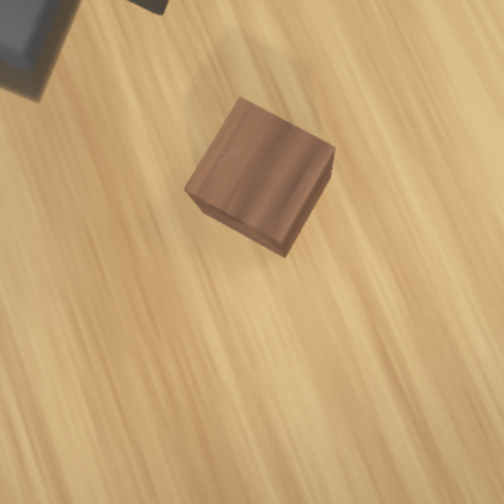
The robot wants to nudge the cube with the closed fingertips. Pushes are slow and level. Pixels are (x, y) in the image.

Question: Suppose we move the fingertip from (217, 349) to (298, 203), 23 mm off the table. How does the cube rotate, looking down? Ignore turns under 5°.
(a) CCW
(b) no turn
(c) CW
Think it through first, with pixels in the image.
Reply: In the image, it goes mostly up.
The center of mass is at (264, 182). Projected to the push's height, it's at (262, 178).
The push's line passes right of the center of mass.
Pushing up, right of the center of mass, turns it counterclockwise.
Answer: a
